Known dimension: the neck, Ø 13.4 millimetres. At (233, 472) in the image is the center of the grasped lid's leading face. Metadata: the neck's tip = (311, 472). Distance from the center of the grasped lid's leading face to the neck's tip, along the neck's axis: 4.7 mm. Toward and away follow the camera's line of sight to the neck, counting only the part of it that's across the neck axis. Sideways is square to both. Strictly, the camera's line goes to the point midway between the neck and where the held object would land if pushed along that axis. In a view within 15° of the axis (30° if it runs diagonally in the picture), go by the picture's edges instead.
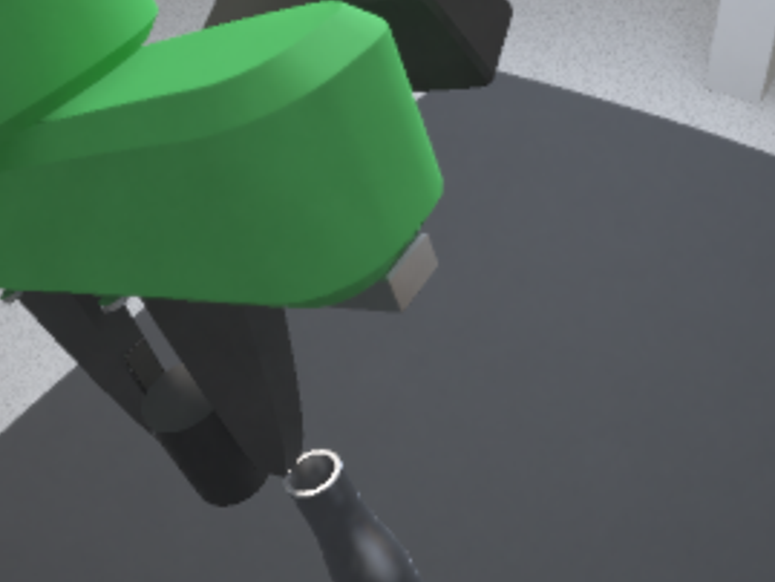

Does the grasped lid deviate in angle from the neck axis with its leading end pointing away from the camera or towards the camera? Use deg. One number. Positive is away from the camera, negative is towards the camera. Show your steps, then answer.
Leading end at (233, 472)
20 mm back along its center line: (195, 416)
If it were straight, that would be at (190, 408)
The difference has a component of 8.6 px towards the camera
At about 2.69 px/mm, that's 8.6 / 2.69 = 3.2 mm
Its tail end leans asin(3.2 / 20) = 9° that way, so its leading end points away from the camera
=> 9

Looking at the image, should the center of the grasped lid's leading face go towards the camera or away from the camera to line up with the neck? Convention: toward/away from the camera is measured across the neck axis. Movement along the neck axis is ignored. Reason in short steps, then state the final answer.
Leading end at (233, 472), neck at (311, 472)
Gap along the axis ≈ 4.7 mm
Pushed straight on, it lands at (242, 486)
Its miss has a component of 25.8 px away from the camera
Scale that way ≈ 2.95 px/mm
Offset = 25.8 / 2.95 = 8.7 mm
=> towards

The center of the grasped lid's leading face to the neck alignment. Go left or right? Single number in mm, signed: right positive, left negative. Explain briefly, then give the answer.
Leading end at (233, 472), neck at (311, 472)
Gap along the axis ≈ 4.7 mm
Pushed straight on, it lands at (242, 486)
Its miss has a component of 65.6 px left
Scale that way ≈ 4.56 px/mm
Offset = 65.6 / 4.56 = 14.4 mm
=> 14.4
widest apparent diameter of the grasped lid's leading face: 82 px
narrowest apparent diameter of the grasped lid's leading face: 60 px
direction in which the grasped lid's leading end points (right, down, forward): [0.22, 0.61, 0.76]
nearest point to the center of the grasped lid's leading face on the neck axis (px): (303, 457)
